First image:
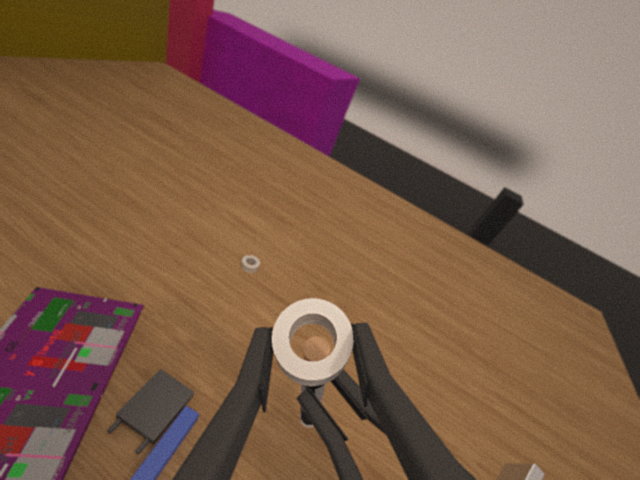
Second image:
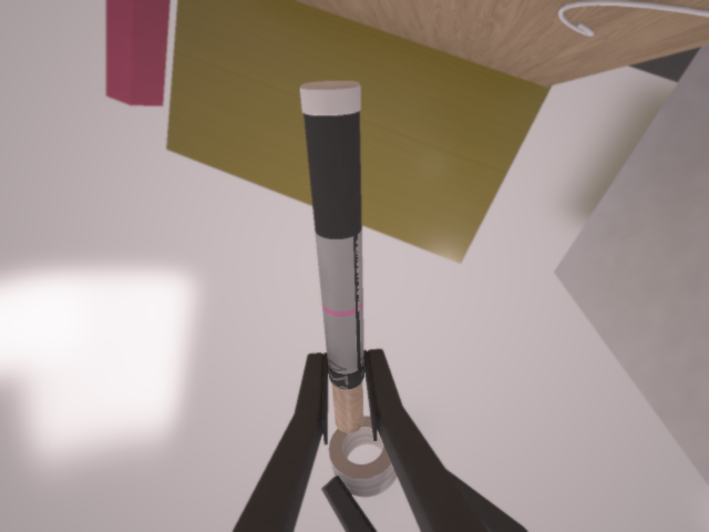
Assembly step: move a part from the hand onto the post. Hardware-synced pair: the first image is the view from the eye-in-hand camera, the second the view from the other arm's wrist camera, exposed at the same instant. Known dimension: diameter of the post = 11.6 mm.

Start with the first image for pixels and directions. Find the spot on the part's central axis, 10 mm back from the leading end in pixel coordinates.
(312, 337)

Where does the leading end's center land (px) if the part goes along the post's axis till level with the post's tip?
(311, 359)

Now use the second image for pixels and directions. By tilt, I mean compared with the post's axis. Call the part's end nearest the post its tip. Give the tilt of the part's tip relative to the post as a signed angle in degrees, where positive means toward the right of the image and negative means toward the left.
-6°

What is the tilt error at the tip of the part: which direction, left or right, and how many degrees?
Left, 6°

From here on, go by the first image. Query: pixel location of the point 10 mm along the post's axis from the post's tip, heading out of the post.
(318, 338)

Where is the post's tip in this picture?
(316, 348)

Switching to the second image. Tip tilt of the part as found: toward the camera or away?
As found, the tip is tilted 5° away from the camera.

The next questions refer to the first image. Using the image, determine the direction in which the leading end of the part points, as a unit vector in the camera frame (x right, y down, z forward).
[-0.04, 0.55, 0.84]

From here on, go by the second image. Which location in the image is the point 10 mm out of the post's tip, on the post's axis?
(350, 434)

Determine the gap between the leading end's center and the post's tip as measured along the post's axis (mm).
15

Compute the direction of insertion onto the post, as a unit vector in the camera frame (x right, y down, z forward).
[-0.03, -0.84, -0.53]

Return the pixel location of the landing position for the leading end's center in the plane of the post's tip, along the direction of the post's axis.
(362, 423)

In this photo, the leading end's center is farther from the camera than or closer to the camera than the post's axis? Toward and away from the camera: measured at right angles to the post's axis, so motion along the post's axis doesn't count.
closer

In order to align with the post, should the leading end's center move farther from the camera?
yes

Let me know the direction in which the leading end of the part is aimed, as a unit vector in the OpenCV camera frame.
[-0.14, -0.88, -0.45]

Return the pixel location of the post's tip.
(349, 419)

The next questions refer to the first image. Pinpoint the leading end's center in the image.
(312, 345)

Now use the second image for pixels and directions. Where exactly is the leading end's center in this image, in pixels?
(362, 444)

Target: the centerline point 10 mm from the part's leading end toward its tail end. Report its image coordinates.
(365, 459)
